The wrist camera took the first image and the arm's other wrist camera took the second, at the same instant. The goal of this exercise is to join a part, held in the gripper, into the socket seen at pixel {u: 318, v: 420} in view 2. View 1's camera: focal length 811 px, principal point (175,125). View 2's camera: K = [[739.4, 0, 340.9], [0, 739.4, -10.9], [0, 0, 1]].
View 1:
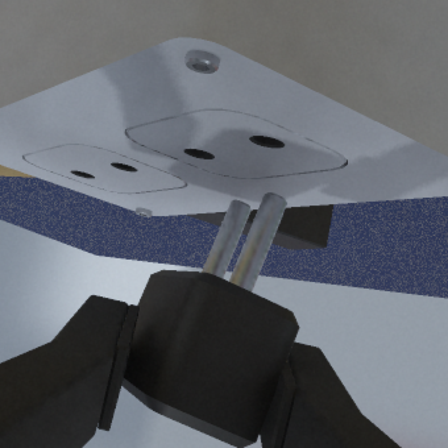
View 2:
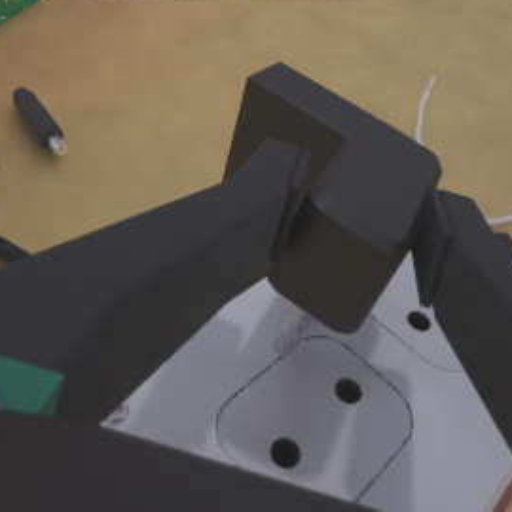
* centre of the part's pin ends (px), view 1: (258,200)
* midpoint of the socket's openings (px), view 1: (231,148)
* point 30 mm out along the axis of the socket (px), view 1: (193,327)
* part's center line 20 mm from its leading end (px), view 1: (217,299)
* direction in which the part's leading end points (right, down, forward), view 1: [0.40, -0.88, 0.25]
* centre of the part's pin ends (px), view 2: (298,318)
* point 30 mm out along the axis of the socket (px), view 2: (360,304)
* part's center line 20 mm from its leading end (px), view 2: (339,251)
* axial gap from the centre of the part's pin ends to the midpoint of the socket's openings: 3 mm
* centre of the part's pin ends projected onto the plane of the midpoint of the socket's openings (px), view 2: (295,329)
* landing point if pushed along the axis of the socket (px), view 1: (261,183)

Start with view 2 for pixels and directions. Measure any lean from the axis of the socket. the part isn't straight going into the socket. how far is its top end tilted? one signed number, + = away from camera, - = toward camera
+3°

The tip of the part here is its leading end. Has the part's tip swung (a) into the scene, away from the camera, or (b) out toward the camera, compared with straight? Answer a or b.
b

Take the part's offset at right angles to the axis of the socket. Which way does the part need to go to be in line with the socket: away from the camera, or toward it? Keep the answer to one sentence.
It needs to go toward the camera.

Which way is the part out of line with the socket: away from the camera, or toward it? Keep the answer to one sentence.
It is out of line away from the camera.

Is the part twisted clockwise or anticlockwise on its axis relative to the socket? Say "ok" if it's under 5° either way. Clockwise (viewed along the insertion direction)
anticlockwise

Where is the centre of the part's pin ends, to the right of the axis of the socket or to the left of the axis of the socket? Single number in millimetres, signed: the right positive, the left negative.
-10

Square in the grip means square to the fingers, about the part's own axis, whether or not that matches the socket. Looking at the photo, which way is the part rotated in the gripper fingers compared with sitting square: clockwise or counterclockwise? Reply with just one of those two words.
clockwise

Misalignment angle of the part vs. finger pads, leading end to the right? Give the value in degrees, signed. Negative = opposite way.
-11

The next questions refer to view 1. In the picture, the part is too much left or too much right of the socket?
Too much right

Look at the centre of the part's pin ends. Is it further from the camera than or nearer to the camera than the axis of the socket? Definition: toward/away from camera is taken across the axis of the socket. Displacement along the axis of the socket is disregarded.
further

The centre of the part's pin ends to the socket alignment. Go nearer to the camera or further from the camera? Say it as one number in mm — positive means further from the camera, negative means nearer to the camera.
-19
